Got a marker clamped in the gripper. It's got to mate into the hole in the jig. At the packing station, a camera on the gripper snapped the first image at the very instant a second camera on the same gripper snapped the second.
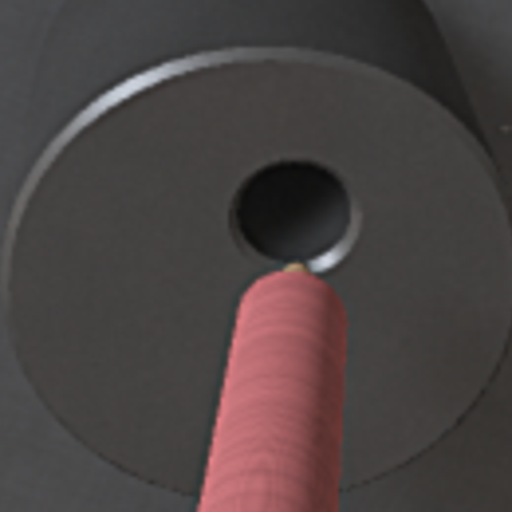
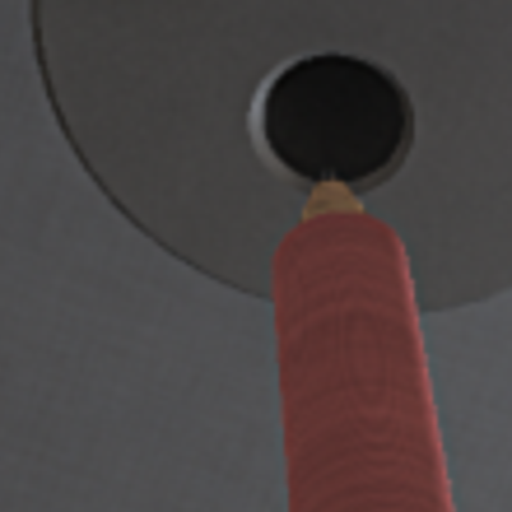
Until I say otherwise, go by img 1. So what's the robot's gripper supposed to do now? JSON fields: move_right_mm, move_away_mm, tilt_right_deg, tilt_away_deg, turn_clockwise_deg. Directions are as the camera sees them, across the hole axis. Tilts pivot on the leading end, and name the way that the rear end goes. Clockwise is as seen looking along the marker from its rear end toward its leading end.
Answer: {"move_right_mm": 0.3, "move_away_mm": 0.2, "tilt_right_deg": 7, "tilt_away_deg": 9, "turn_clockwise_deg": 0}
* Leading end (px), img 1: (300, 264)
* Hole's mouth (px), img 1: (294, 218)
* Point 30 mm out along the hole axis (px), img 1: (318, 365)
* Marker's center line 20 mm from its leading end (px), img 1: (289, 346)
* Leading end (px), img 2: (327, 174)
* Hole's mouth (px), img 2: (332, 124)
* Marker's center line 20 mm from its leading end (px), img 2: (344, 305)
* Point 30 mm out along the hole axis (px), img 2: (307, 274)
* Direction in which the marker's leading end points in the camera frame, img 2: [-0.14, -0.45, 0.88]
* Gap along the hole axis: 10.7 mm
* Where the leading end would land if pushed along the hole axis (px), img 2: (335, 126)
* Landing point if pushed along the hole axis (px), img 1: (292, 216)
